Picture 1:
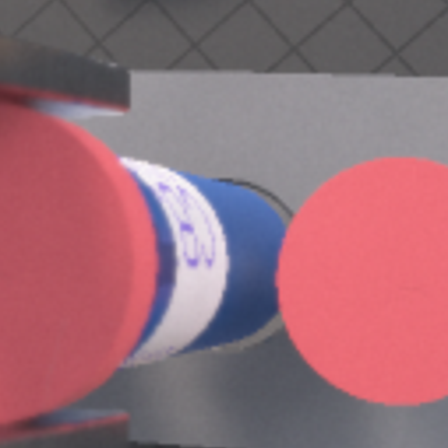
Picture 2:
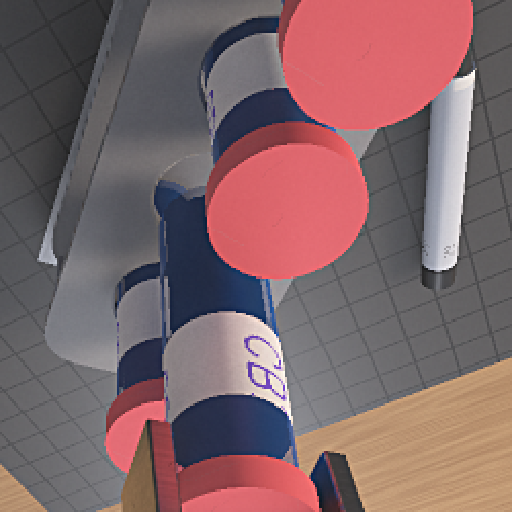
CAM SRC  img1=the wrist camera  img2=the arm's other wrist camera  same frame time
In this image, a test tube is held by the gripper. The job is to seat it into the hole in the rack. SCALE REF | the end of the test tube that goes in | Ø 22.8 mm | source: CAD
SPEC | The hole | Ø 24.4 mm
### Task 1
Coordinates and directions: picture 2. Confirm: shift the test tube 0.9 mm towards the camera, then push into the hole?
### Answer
Yes. It's already straight, so go ahead.
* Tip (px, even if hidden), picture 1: (215, 263)
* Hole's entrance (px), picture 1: (223, 266)
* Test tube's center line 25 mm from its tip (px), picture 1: (169, 263)
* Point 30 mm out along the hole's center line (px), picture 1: (170, 266)
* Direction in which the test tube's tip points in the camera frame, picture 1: [0.27, -0.04, 0.96]
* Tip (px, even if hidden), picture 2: (208, 226)
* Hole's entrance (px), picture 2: (205, 202)
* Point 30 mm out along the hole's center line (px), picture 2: (213, 284)
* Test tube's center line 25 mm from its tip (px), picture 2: (215, 298)
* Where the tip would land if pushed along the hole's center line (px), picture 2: (206, 205)
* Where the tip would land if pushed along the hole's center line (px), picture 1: (228, 263)
